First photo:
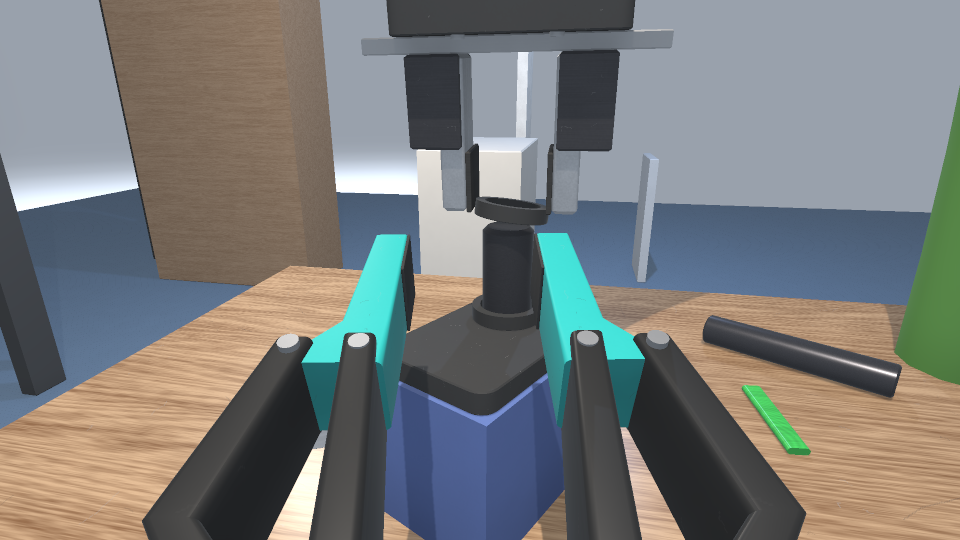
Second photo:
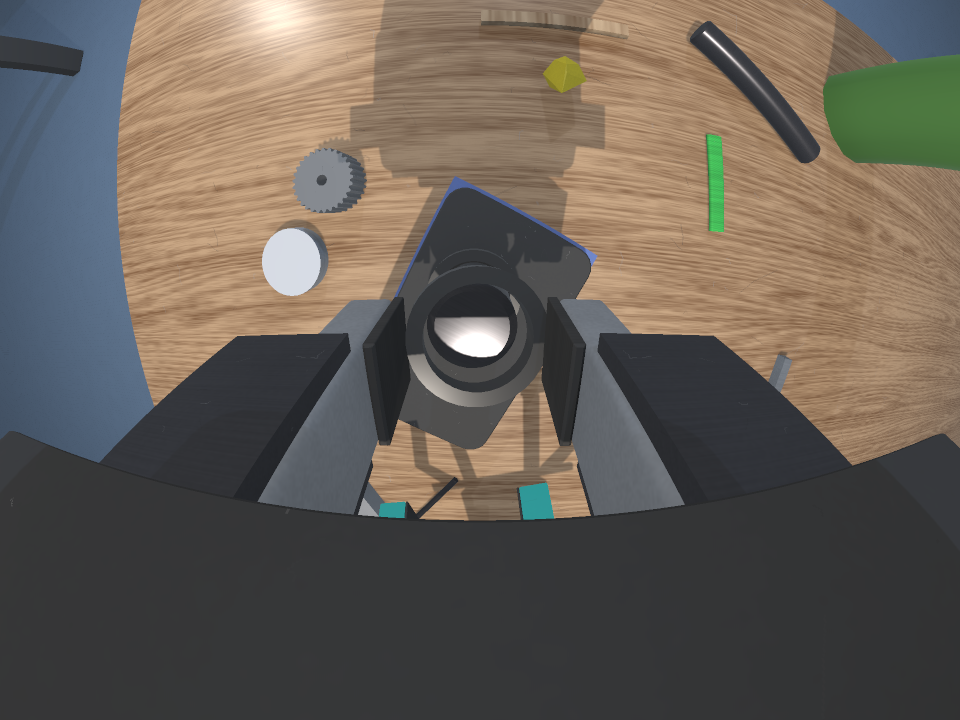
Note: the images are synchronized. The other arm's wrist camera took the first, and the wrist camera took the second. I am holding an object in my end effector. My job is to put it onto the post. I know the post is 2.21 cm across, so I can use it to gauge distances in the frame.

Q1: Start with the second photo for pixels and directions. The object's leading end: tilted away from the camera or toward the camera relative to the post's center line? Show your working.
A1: If it were straight, the object would be seen about 18° from end-on
It's seen about 14° from end-on
Its rear end leans 18 - 14 = 4° toward the camera, so its leading end points away from the camera
=> away
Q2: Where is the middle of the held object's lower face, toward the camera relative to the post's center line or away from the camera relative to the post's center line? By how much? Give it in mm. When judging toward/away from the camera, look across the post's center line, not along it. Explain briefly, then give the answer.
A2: The second photo: leading end at (475, 333), post at (472, 328)
The first photo: leading end at (510, 217), post at (508, 225)
Let g be the gap along the axis, d the offset away from the second photo's camera, and s the offset to the right in the second photo
s ≈ 0.9 mm
In the second photo it looks 1.1 mm out along the axis: 0.29 g + 0.96 d - 0.02 s = 1.1
In the first photo it looks 3.3 mm out along the axis: 0.97 g - 0.23 d - 0.03 s = 3.3
Solving: g = 3.5 mm, d = 0.1 mm
=> away, 0.1 mm
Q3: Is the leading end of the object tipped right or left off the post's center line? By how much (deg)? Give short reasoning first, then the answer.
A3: Leading end at (475, 333)
10 mm back along its center line: (481, 344)
If it were straight, that would be at (475, 348)
The difference has a component of 5.5 px right
At about 4.92 px/mm, that's 5.5 / 4.92 = 1.1 mm
Its rear end leans asin(1.1 / 10) = 6° that way, so its leading end points left
=> left, 6°
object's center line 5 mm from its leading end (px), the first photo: (512, 206)
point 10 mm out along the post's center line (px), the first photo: (508, 202)
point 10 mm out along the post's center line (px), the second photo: (471, 342)
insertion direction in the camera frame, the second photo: [-0.01, -0.37, 0.93]
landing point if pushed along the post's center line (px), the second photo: (475, 328)
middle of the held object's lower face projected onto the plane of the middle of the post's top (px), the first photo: (510, 225)
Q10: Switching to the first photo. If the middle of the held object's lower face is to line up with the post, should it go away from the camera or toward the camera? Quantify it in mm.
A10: away, 0.2 mm
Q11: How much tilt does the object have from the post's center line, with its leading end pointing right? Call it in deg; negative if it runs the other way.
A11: -7
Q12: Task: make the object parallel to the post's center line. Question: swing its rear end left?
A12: yes
